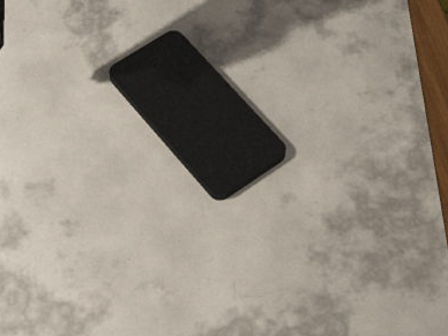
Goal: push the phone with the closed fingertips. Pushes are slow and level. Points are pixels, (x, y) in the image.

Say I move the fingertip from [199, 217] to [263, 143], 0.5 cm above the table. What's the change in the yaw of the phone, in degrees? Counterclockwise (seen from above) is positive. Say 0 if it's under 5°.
31
